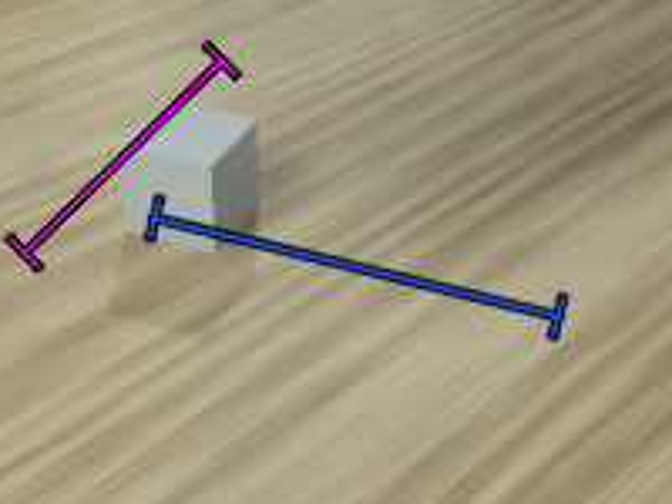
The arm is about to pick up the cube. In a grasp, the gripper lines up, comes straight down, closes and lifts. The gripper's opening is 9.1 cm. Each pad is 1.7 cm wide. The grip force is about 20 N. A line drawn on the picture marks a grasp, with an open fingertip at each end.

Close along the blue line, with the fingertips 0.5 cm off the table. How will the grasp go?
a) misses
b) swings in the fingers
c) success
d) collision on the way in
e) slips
d
